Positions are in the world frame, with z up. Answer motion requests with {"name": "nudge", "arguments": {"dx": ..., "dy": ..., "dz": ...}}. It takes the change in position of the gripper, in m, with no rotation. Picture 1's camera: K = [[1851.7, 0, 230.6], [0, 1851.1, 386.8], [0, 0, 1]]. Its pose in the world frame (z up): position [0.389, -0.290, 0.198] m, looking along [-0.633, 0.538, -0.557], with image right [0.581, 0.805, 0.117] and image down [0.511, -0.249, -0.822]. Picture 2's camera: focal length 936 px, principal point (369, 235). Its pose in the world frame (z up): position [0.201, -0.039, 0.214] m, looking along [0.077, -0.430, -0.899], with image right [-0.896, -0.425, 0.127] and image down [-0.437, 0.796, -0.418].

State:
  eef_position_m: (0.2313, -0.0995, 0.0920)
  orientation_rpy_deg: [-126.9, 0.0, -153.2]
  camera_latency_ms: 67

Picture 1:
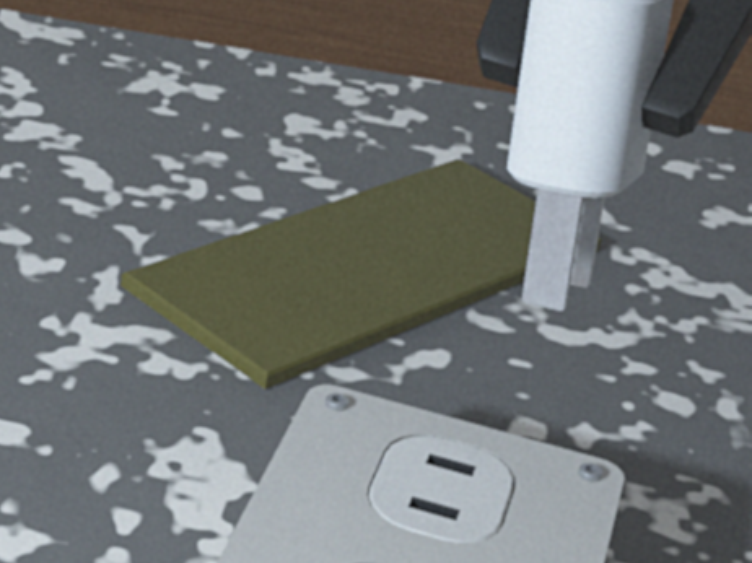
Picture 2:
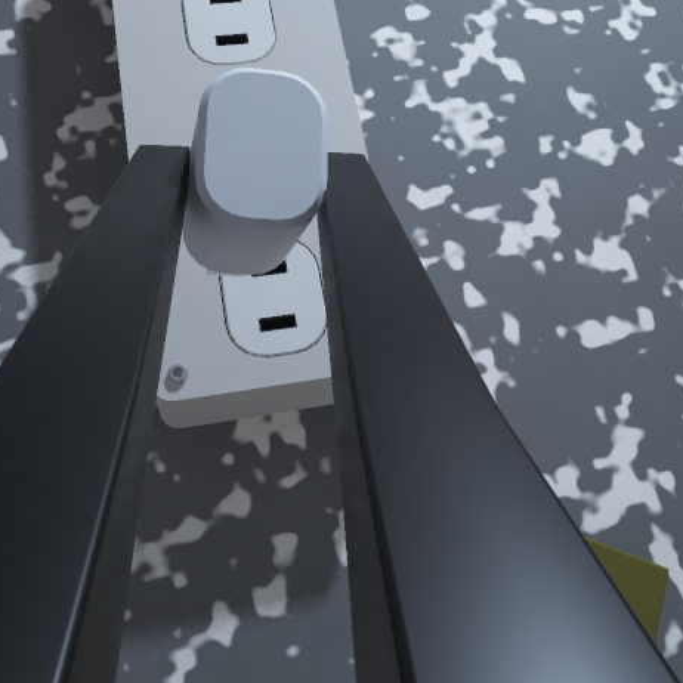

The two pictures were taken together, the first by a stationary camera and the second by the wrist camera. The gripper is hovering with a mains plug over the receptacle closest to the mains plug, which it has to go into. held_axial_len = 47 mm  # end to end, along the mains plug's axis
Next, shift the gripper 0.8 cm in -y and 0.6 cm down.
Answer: {"name": "nudge", "arguments": {"dx": 0.0000, "dy": -0.0080, "dz": -0.0060}}

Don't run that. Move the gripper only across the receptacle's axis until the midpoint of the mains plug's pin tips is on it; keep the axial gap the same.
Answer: {"name": "nudge", "arguments": {"dx": -0.0067, "dy": -0.0077, "dz": 0.0000}}
